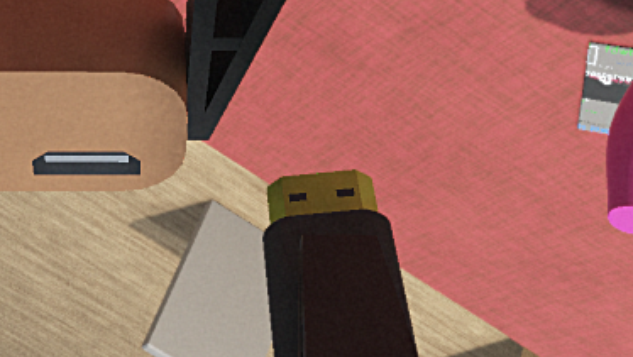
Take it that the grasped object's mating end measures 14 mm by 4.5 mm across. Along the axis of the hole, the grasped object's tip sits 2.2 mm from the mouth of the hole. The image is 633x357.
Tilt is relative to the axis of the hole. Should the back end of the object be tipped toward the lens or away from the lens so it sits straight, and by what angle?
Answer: Away from the lens, 6°

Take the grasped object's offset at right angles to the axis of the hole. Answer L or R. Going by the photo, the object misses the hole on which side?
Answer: R

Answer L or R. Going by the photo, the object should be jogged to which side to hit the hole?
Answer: L

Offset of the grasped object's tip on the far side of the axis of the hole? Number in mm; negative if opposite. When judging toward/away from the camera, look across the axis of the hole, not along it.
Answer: 4

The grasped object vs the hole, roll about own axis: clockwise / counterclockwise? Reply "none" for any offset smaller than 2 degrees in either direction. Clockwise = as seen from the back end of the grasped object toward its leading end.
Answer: Counterclockwise

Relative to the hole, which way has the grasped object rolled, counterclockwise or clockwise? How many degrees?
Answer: Counterclockwise, 8 degrees
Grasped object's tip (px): (318, 183)
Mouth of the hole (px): (86, 163)
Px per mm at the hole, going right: 7.4
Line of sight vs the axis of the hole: 51 degrees
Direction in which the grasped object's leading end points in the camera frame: [0.00, -0.70, 0.71]
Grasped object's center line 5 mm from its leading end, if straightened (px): (322, 213)
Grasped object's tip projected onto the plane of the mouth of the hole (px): (316, 170)
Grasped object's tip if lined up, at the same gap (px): (85, 176)
